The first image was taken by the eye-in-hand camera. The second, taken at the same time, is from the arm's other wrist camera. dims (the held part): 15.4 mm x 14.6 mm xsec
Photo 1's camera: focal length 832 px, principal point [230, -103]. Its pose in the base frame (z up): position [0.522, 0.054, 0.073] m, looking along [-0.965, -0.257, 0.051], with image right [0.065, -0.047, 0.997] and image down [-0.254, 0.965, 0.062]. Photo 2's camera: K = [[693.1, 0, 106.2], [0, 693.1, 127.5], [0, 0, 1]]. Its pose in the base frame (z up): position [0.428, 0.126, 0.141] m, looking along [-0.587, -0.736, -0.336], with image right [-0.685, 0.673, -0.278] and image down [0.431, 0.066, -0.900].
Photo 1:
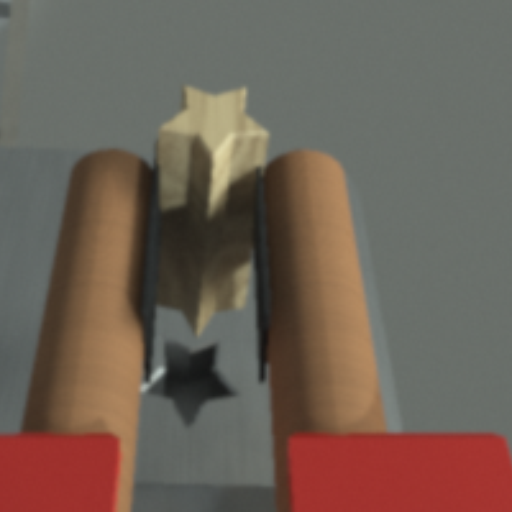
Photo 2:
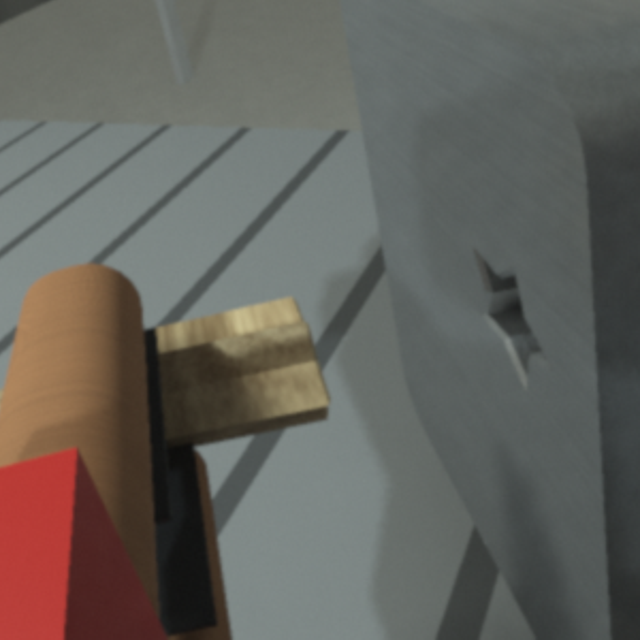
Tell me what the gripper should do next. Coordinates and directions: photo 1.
It's lined up and straight, so guide it straight in.
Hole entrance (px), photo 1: [189, 376]
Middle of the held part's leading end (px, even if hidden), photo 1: [197, 293]
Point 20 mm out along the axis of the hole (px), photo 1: [196, 306]
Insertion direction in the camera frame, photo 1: [-0.08, 0.87, 0.49]
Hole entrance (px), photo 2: [507, 316]
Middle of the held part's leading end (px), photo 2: [314, 357]
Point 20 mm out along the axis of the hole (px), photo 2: [341, 352]
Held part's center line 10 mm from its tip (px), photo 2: [235, 374]
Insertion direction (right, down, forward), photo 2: [0.96, -0.25, -0.12]
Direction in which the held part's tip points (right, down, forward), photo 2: [0.96, -0.25, -0.12]
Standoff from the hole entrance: 0.0234 m
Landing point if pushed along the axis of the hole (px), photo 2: [506, 315]
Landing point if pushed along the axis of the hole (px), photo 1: [189, 376]
